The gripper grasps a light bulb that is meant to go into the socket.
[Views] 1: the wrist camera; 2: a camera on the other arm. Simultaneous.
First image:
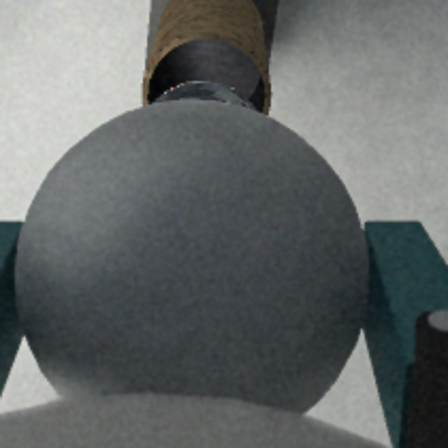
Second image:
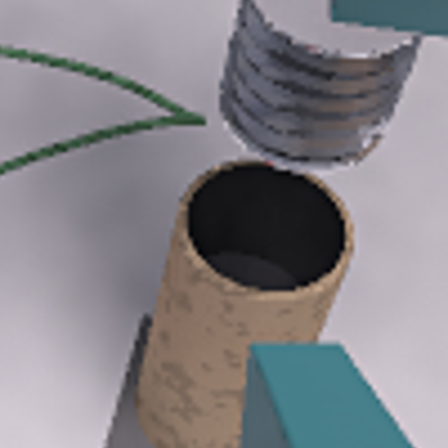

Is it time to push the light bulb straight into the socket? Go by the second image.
Yes. It's lined up and straight, so guide it straight in.
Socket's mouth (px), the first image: (206, 97)
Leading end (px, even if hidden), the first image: (202, 140)
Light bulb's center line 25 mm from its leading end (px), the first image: (199, 189)
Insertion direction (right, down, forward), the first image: [0.00, -0.44, 0.90]
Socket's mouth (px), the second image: (266, 226)
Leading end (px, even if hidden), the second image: (301, 112)
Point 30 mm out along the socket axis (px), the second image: (304, 104)
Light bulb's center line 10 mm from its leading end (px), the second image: (315, 65)
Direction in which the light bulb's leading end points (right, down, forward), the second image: [-0.03, 0.54, 0.84]
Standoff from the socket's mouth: 28 mm
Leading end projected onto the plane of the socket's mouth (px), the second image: (265, 226)
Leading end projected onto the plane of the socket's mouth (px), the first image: (205, 96)
